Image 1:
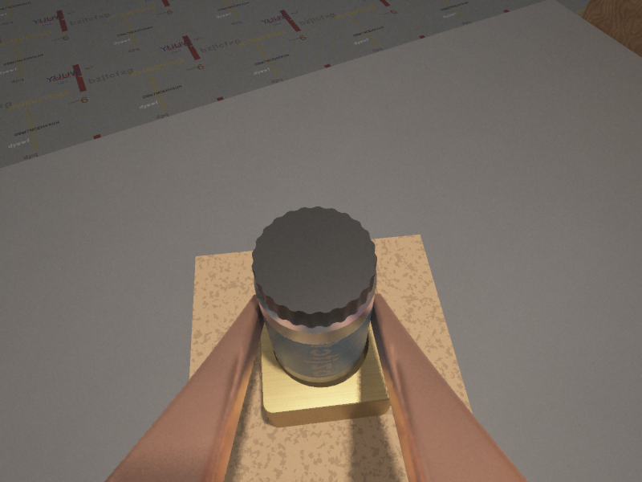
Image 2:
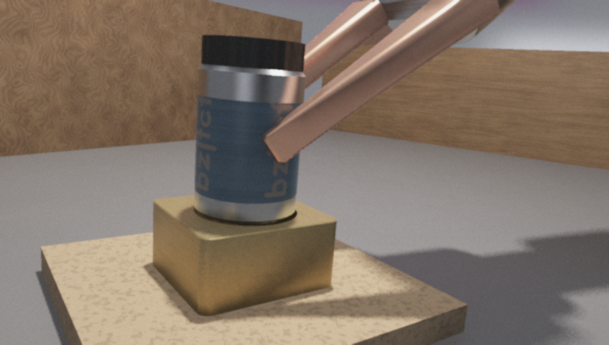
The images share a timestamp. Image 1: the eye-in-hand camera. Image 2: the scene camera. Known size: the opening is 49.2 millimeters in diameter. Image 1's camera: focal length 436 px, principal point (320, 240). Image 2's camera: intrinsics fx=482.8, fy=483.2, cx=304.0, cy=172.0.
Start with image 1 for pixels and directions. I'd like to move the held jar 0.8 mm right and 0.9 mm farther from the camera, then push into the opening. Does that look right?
No. That move goes the wrong way. Move the held jar 0.8 mm right and 0.9 mm closer to the camera. Then slide it straight in.
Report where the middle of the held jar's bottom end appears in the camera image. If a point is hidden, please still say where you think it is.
(319, 336)
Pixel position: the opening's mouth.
(320, 338)
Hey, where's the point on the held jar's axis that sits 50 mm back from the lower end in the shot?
(316, 291)
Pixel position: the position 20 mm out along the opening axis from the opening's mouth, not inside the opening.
(320, 322)
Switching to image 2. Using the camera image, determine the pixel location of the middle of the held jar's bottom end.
(245, 209)
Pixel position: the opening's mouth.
(246, 209)
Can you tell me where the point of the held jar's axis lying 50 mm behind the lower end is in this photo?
(250, 103)
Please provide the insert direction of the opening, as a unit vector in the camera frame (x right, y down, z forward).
[-0.07, 0.98, 0.20]
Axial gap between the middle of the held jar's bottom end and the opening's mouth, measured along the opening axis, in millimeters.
0.5 mm
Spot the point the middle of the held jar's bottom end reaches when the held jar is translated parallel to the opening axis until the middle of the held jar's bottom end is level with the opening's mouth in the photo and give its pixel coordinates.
(245, 210)
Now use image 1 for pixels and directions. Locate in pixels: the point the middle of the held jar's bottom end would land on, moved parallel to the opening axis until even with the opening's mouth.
(319, 336)
